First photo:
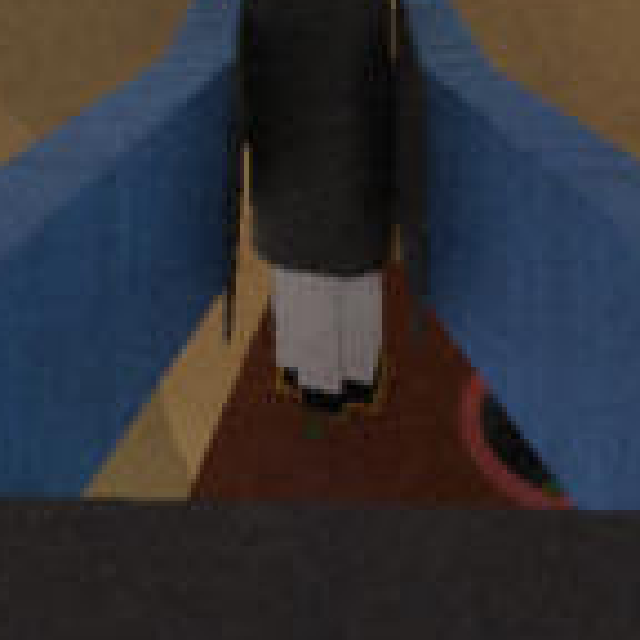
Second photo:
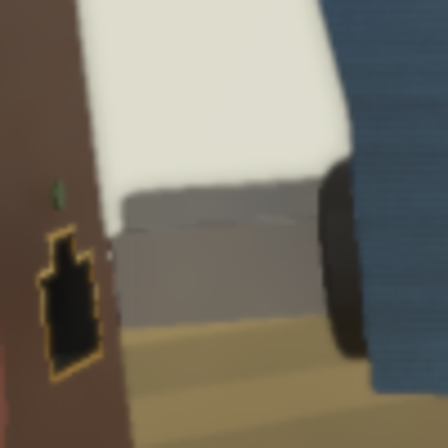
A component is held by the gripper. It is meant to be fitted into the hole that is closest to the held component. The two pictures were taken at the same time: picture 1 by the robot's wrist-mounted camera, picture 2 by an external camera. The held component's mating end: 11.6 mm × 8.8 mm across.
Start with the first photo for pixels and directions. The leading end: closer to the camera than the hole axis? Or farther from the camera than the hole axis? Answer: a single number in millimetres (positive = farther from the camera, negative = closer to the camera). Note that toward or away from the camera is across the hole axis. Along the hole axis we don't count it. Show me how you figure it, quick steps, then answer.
The first photo: leading end at (330, 354), hole at (332, 374)
The second photo: leading end at (133, 270), hole at (70, 315)
Let g be the gap along the axis, d the offset away from the first photo's camera, and s the offset to the right in the first photo
s ≈ -0.2 mm
In the first photo it looks 1.9 mm out along the axis: 0.74 g + 0.67 d = 1.9
In the second photo it looks -2.7 mm across the axis (down is positive): 0.93 d + 0.37 s = -2.7
Solving: g = 5.1 mm, d = -2.8 mm
Final answer: -2.8
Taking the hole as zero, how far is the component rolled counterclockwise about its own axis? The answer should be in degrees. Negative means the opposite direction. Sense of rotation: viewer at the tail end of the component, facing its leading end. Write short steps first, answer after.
Across its leading end, its midline runs from (284, 345) to (377, 363)
Matched to the hole, that would run from (284, 345) to (377, 363)
So it's rolled about 0°
Final answer: 0
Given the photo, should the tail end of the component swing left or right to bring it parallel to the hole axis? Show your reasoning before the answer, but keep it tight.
Leading end at (330, 354)
30 mm back along its center line: (321, 115)
If it were straight, that would be at (328, 119)
The difference has a component of 7.1 px left
At about 8.44 px/mm, that's 7.1 / 8.44 = 0.8 mm
Its tail end leans asin(0.8 / 30) = 2° that way, so its leading end points right
Final answer: Right
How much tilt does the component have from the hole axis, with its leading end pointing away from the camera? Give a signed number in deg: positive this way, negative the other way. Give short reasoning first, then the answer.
If it were straight, the component would be seen about 49° from end-on
It's seen about 50° from end-on
Its tail end leans 50 - 49 = 1° farther from the camera, so its leading end points closer to the camera
Final answer: -1
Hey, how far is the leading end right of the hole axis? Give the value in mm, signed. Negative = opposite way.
-0.2
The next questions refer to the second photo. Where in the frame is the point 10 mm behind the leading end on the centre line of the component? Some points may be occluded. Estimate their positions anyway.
(274, 260)
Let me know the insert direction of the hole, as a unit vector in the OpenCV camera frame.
[-0.98, 0.08, 0.15]
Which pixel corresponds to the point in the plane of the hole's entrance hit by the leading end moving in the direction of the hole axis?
(63, 276)
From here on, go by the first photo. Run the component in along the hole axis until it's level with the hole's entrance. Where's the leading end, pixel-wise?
(330, 393)
